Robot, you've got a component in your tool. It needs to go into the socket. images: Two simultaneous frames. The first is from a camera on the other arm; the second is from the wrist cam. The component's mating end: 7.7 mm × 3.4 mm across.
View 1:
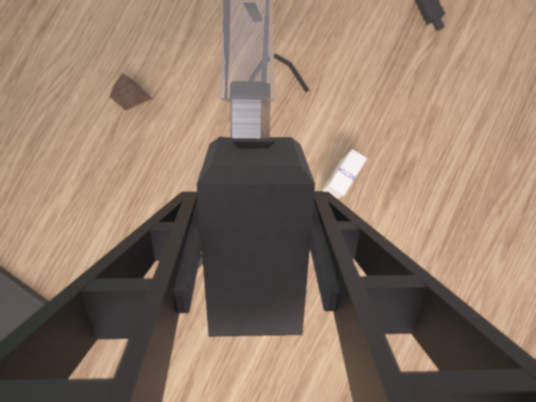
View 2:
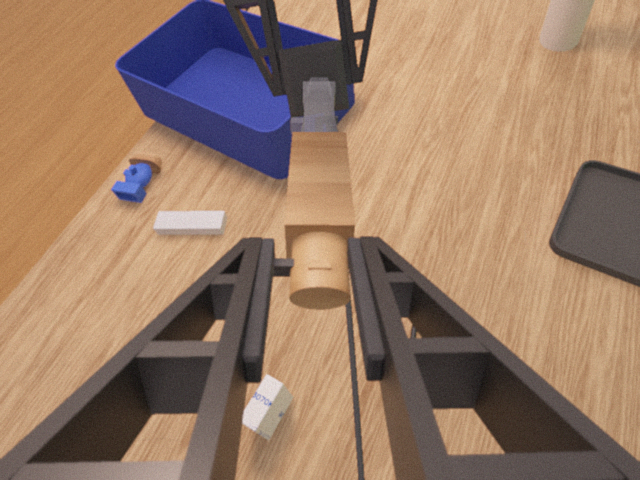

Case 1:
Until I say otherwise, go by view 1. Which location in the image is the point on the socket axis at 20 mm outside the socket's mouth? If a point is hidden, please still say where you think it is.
x=253, y=30
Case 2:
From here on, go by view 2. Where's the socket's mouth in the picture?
x=317, y=90
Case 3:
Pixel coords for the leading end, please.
x=319, y=82
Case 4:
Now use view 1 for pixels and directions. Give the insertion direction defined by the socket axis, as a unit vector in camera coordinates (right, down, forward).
[-0.02, 0.89, 0.46]
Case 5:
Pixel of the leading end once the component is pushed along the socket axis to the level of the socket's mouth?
x=248, y=148
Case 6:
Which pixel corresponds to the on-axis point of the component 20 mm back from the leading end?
x=248, y=22
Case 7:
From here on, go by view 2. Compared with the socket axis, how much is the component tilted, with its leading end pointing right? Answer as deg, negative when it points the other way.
-2
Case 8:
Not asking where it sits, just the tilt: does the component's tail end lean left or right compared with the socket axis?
Right
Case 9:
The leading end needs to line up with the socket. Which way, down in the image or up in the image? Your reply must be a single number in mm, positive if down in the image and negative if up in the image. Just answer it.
2
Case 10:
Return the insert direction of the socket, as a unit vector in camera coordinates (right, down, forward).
[0.04, -0.42, 0.91]
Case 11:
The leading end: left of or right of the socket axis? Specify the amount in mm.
Right, 1 mm
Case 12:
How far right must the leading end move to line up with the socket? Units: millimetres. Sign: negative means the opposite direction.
-1
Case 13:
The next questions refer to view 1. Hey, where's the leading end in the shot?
x=248, y=138
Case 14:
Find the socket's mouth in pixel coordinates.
x=253, y=144
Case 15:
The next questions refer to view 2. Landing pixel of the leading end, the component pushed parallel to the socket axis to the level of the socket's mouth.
x=319, y=82
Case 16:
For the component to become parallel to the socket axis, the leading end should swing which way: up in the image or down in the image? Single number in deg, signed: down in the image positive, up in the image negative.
17
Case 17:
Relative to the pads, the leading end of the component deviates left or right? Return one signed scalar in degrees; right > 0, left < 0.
1
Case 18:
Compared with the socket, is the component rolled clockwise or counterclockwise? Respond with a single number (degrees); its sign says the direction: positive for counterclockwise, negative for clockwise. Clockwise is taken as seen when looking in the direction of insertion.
-10
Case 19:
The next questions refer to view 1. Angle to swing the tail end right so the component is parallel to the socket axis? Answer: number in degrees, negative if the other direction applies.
-1
